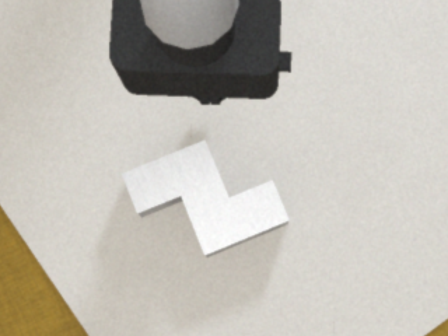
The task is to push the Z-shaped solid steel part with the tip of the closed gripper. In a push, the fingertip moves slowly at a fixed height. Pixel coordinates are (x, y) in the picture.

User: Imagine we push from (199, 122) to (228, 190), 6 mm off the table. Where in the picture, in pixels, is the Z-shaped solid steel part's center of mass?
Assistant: (206, 199)

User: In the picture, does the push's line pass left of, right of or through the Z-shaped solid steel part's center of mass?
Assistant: Right of it

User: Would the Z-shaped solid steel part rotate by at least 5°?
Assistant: Yes
